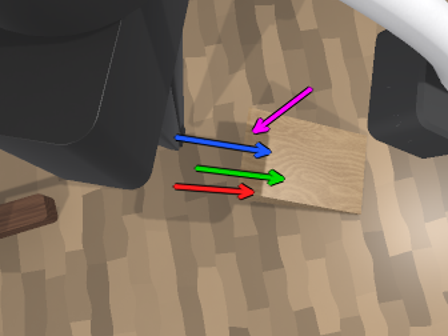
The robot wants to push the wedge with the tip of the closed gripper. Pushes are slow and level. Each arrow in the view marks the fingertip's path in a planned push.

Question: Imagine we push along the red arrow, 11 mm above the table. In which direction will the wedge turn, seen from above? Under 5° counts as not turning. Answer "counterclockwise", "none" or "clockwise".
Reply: counterclockwise
